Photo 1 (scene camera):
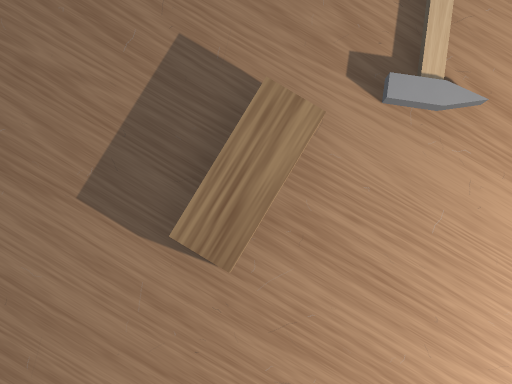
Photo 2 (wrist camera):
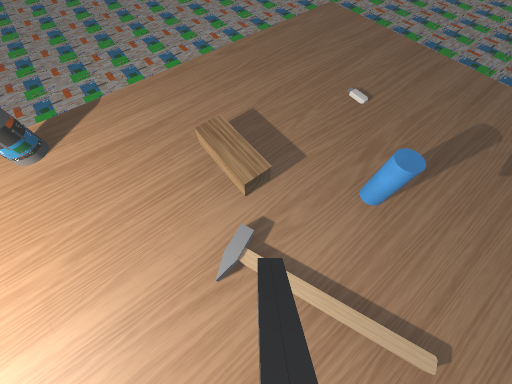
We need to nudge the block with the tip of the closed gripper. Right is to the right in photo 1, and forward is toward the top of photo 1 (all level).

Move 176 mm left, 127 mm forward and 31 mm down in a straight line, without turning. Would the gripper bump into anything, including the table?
No.
